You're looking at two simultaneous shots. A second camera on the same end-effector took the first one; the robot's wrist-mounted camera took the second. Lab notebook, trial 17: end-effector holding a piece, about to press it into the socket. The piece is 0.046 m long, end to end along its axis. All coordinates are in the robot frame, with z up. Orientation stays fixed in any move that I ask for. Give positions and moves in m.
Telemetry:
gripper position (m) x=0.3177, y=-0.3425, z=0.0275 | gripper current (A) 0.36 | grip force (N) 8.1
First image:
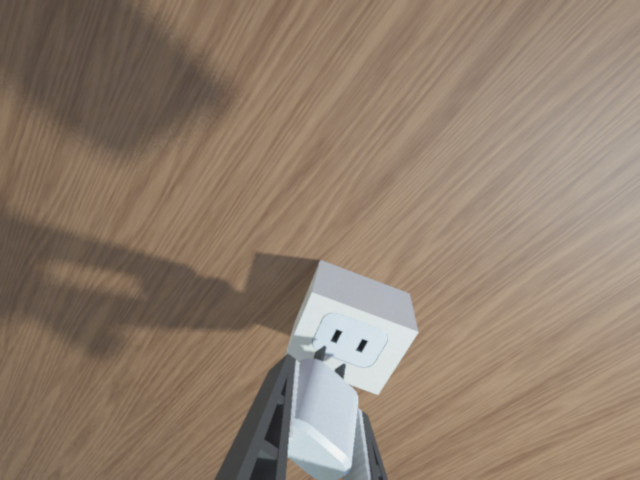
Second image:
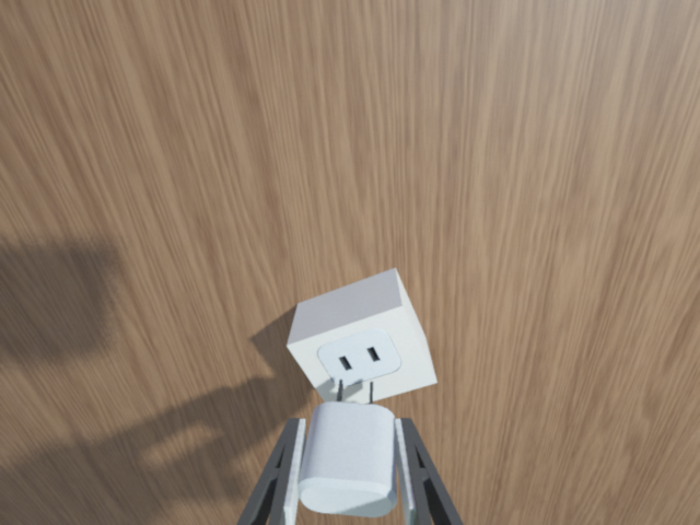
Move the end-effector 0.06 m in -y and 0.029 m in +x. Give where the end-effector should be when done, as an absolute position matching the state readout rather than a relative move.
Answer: x=0.3467, y=-0.4025, z=0.0275
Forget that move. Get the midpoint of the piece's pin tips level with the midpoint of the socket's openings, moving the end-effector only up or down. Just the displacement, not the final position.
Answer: x=0.0000, y=0.0000, z=-0.0043
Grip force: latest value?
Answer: 8.1 N
